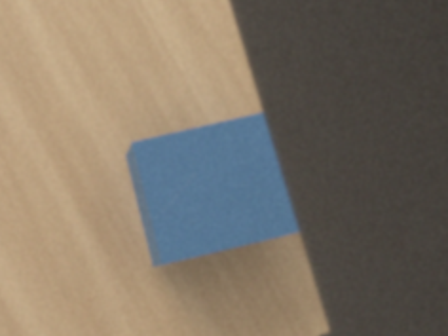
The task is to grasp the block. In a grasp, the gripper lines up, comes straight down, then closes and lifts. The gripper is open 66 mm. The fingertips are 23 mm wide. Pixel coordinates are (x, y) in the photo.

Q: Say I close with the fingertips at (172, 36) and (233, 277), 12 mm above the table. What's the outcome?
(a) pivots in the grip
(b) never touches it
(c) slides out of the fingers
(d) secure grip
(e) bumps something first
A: d
